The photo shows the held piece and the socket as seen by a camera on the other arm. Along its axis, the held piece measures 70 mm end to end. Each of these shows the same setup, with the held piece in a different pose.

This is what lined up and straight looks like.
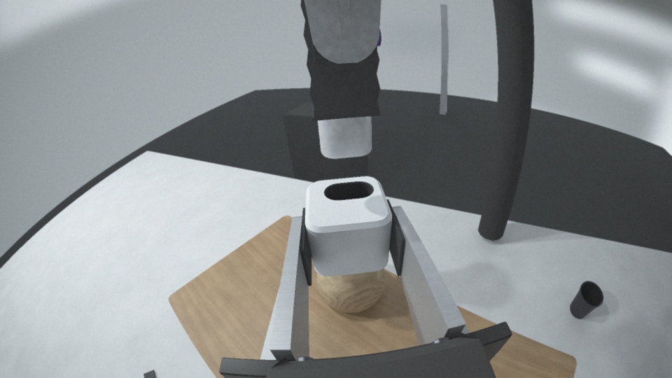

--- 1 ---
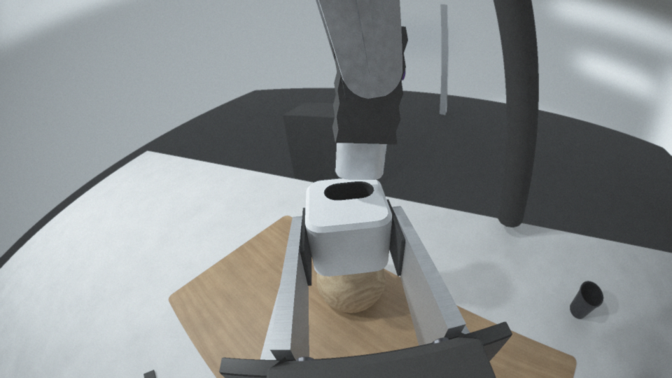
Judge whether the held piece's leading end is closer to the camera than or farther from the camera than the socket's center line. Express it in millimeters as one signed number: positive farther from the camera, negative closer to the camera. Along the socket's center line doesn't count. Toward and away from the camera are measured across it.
2
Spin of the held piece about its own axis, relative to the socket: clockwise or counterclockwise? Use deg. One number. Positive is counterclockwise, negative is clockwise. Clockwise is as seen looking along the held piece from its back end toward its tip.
0
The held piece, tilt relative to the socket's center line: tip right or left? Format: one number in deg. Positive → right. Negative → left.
-6
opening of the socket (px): [348, 190]

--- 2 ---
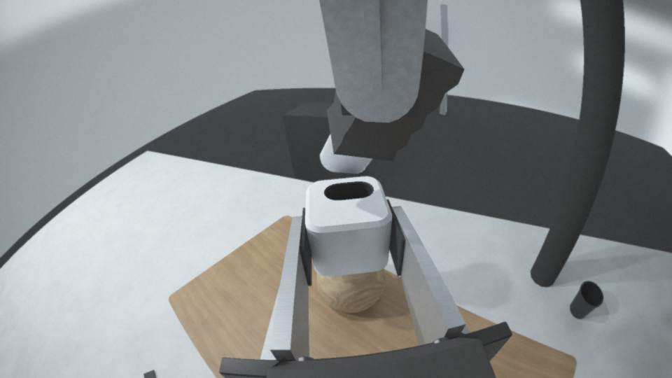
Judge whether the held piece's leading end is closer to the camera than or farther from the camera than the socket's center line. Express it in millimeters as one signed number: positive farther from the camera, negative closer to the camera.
2
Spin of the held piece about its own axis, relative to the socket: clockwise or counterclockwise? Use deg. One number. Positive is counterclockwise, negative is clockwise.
7
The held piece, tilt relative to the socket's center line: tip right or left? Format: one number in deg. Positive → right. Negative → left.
-24
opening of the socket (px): [348, 190]

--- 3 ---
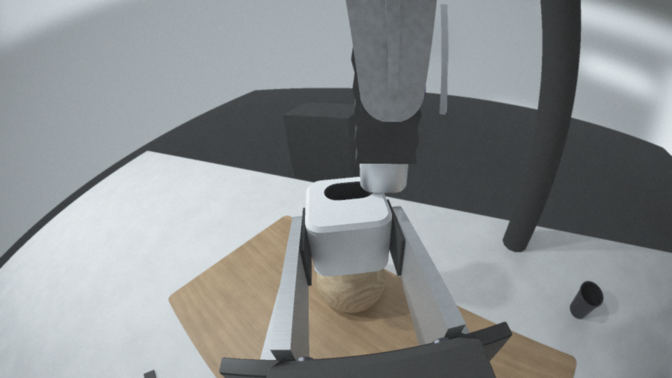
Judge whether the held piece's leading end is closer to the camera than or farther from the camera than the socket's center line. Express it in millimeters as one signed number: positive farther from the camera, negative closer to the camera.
3
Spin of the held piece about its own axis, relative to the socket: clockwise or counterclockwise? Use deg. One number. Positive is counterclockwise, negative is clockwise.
-9
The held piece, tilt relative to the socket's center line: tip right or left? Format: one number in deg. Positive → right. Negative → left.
-1
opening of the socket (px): [348, 190]

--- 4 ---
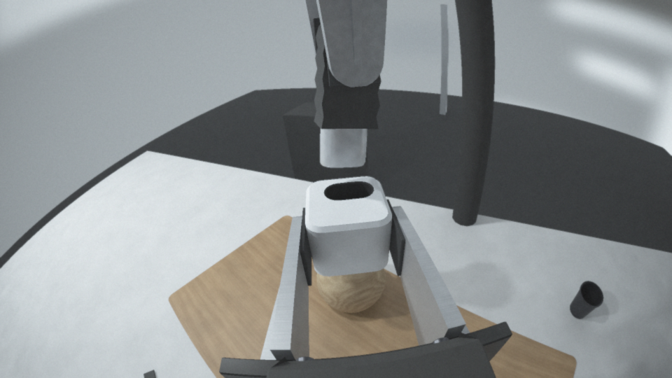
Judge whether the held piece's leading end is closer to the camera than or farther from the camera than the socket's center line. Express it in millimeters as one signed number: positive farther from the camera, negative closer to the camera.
9
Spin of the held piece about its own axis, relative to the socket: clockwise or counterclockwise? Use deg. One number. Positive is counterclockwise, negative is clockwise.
9
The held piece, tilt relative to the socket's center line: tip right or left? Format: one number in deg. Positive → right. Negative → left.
-6
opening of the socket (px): [348, 190]
